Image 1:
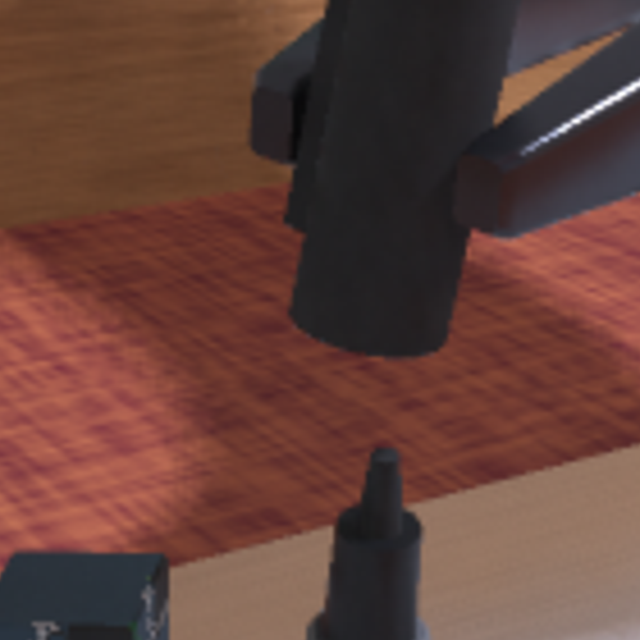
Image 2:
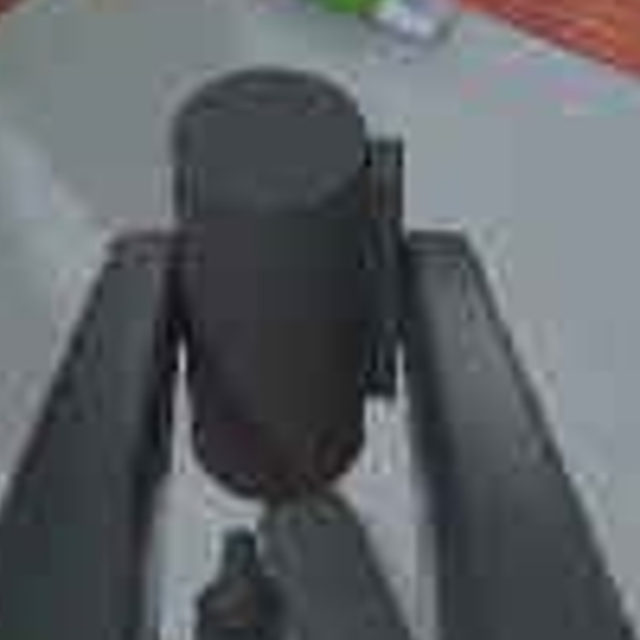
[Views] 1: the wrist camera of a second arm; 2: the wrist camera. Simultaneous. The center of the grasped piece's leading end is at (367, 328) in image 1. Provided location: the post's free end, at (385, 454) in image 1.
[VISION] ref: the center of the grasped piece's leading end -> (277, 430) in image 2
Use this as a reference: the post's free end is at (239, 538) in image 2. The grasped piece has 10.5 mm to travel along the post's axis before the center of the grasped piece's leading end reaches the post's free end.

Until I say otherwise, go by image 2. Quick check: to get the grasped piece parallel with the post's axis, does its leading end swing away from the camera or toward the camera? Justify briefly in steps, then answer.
If it were straight, the grasped piece would be seen about 48° from end-on
It's seen about 37° from end-on
Its back end leans 48 - 37 = 11° toward the camera, so its leading end points away from the camera
Answer: Toward
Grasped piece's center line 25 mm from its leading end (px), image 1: (430, 28)
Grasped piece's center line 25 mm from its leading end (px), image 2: (270, 188)
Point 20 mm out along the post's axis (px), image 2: (236, 322)
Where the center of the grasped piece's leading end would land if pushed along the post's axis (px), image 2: (278, 541)
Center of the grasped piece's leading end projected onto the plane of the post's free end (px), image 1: (357, 441)
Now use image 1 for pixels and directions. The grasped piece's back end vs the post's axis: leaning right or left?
Right
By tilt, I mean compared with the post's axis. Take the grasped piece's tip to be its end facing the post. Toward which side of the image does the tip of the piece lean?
Left
